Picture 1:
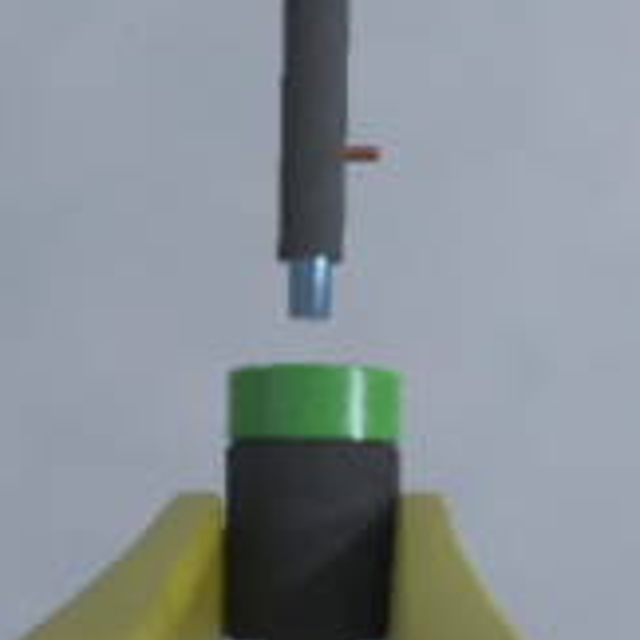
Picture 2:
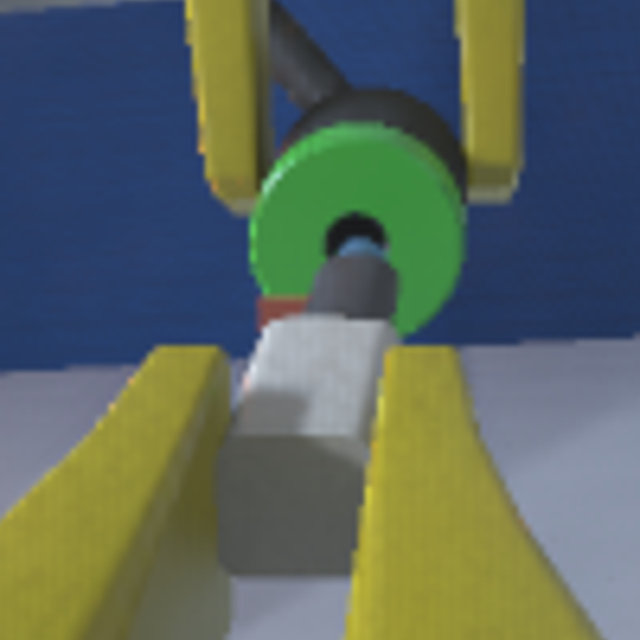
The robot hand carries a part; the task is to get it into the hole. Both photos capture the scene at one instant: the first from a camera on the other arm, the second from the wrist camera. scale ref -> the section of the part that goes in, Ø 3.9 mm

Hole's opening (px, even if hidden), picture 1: (314, 372)
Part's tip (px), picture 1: (309, 318)
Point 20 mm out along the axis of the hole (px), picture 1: (318, 150)
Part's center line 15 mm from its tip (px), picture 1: (312, 152)
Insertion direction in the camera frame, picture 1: [-0.01, 1.00, -0.05]
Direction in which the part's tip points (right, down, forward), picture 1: [-0.02, 1.00, -0.04]
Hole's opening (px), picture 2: (356, 244)
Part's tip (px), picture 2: (361, 265)
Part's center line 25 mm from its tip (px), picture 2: (338, 352)
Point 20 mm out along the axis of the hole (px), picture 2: (339, 309)
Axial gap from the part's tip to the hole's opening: 4.9 mm
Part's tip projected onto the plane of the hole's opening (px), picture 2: (365, 250)
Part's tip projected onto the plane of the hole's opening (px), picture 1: (308, 372)
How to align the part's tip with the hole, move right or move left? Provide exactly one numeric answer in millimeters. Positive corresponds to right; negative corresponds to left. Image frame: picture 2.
-0.7
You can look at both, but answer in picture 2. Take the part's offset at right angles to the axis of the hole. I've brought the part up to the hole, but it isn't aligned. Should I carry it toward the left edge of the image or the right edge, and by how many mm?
The left edge, 0.7 mm
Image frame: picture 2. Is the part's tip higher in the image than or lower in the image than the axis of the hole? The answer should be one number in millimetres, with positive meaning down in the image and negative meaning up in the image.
0.4
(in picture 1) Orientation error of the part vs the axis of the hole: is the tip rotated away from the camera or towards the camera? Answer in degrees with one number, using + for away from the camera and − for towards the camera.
0
